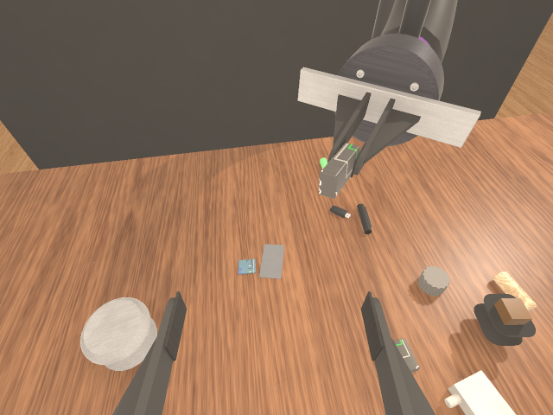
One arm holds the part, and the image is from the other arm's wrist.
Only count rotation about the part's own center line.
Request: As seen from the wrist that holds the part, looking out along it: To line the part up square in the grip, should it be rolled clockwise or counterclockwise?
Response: Counterclockwise
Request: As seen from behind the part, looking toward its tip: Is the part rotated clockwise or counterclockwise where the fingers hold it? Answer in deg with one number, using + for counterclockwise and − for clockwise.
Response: -8
